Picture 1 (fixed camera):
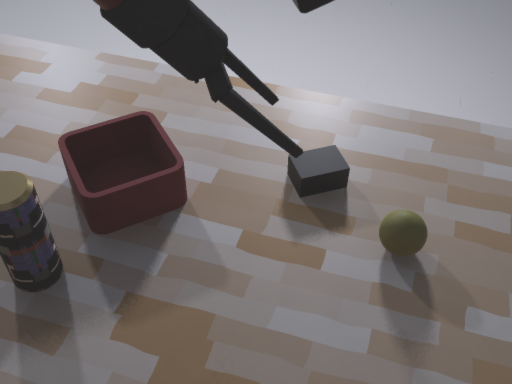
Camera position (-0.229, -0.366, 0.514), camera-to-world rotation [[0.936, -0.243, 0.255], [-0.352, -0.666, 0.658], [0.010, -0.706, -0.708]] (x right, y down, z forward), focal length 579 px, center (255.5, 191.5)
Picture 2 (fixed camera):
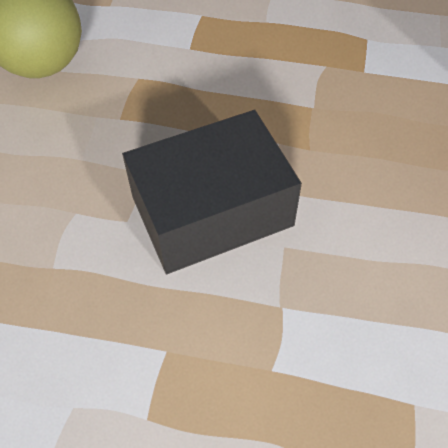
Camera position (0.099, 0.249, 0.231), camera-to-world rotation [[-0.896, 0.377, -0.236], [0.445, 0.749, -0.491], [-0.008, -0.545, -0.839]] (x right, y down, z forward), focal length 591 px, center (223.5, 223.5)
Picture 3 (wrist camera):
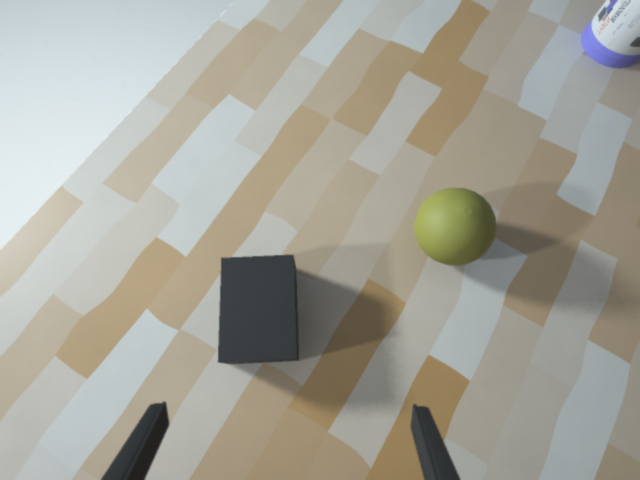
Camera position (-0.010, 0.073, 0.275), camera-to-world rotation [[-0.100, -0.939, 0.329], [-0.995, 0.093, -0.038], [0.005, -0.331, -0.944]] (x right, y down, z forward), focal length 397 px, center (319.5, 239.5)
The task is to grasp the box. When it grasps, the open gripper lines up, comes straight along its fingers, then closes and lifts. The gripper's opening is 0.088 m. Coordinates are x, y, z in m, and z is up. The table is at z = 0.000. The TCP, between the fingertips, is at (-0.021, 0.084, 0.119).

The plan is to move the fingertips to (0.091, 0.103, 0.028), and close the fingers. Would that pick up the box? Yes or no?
No

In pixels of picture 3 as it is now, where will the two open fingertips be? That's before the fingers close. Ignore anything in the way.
(192, 223) and (323, 225)
